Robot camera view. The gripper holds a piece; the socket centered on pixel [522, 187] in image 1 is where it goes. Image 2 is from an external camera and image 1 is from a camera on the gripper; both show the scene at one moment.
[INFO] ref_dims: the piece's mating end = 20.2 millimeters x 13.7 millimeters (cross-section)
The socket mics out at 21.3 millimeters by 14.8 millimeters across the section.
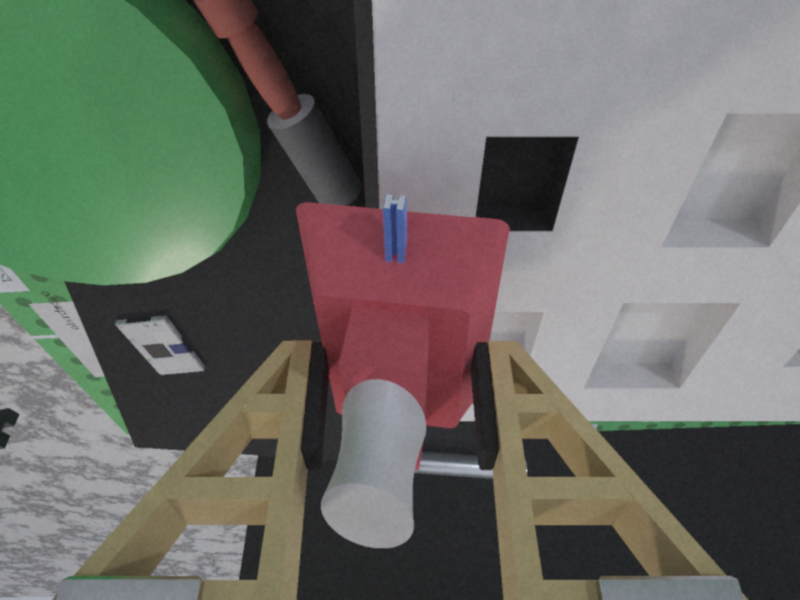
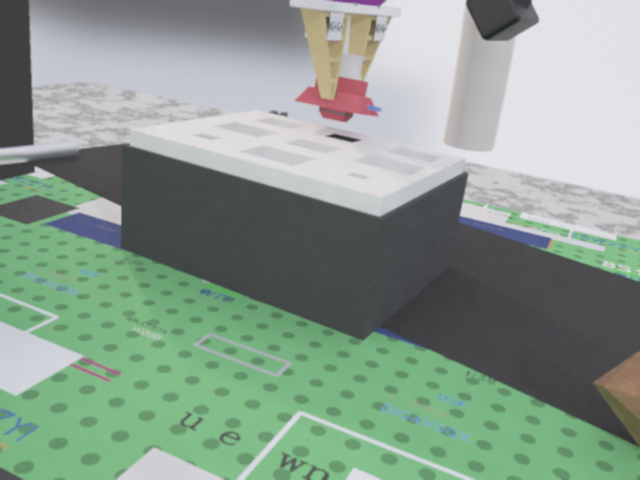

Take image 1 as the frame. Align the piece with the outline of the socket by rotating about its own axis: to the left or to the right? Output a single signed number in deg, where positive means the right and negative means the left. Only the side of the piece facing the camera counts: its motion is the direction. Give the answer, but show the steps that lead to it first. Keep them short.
Across its tip, its midline runs from x=383, y=281 to x=433, y=286
Matched to the socket, that would run from x=383, y=280 to x=433, y=286
So it's rolled about 1° to the left
Final answer: 1

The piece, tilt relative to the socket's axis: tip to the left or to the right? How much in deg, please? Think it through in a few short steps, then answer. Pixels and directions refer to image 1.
Tip at x=408, y=283
30 mm back along its center line: x=383, y=427
If it were straight, that would be at x=410, y=428
The difference has a component of 26.5 px to the left
At about 6.23 px/mm, that's 26.5 / 6.23 = 4.3 mm
Its tail end leans asin(4.3 / 30) = 8° that way, so its tip points to the right
Final answer: 8° right

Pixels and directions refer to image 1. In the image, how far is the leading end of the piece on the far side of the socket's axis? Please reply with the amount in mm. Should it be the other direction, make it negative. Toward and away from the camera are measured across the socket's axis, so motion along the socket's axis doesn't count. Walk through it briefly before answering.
Image 1: tip at x=408, y=283, socket at x=522, y=187
Image 2: tip at x=334, y=120, socket at x=343, y=138
Let g be the gap along the axis, d the offset away from image 1's camera, and s the offset to the right in image 1
s ≈ -21.8 mm
In image 1 it looks 13.0 mm out along the axis: 0.68 g + 0.73 d + 0.11 s = 13.0
In image 2 it looks 11.3 mm out along the axis: 0.98 g + 0.06 d - 0.19 s = 11.3
Solving: g = 6.4 mm, d = 15.2 mm
Final answer: 15.2
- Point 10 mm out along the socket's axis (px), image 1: x=529, y=229
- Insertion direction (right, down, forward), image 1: [0.00, -0.79, 0.62]
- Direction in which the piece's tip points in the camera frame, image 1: [0.14, -0.78, 0.61]
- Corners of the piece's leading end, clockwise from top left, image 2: x=322, y=118, x=328, y=118, x=346, y=122, x=340, y=121
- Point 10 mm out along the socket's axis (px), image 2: x=345, y=122
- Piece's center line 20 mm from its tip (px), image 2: x=340, y=90
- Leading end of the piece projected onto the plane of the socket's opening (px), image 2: x=333, y=129
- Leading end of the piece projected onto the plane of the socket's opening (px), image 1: x=408, y=258

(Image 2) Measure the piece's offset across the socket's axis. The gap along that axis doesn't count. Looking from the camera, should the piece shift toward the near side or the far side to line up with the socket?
Near side

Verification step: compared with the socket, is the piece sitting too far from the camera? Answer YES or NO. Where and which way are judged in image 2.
YES
